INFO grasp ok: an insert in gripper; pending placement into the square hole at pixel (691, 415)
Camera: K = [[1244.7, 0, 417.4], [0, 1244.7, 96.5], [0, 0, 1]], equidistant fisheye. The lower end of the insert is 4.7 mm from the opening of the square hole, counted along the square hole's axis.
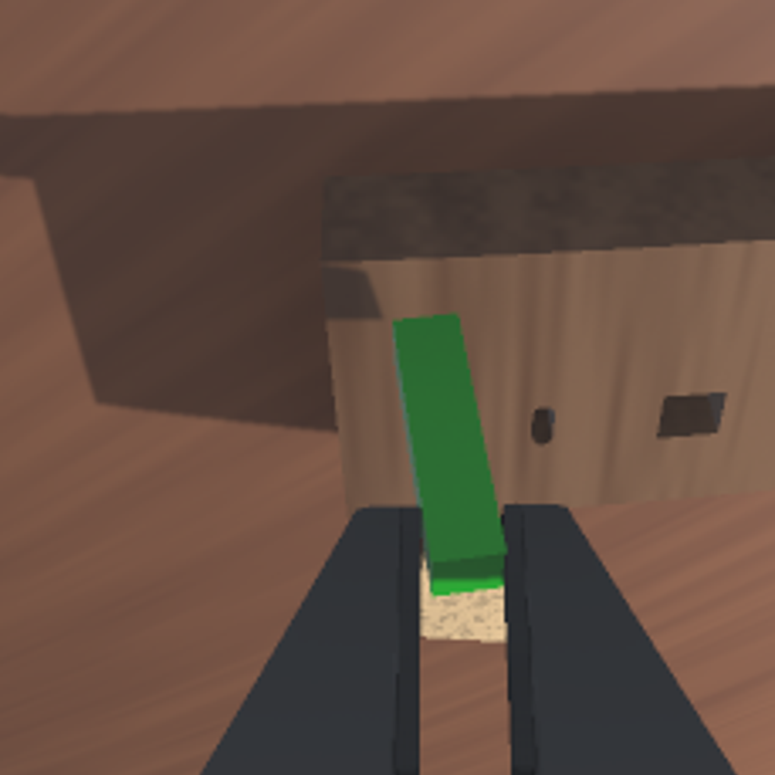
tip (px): [425, 337]
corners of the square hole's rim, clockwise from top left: [663, 397], [727, 391], [717, 433], [656, 438]
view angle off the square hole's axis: 51 degrees
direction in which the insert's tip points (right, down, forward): [-0.13, -0.64, 0.76]
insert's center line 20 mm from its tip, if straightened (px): [433, 463]
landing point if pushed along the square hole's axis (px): [424, 310]

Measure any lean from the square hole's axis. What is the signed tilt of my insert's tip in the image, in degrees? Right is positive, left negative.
-4°

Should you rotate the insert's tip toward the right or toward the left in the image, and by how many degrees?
Toward the right, 4°

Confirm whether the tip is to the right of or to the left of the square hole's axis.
left

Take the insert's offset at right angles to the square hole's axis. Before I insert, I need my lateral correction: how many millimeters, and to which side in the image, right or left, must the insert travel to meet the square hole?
33 mm, right

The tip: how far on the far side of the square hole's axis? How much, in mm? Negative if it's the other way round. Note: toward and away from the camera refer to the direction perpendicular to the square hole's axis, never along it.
-30

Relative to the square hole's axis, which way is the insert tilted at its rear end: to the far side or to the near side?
far side

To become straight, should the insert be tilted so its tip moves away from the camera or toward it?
It should be tilted so its tip moves away from the camera.
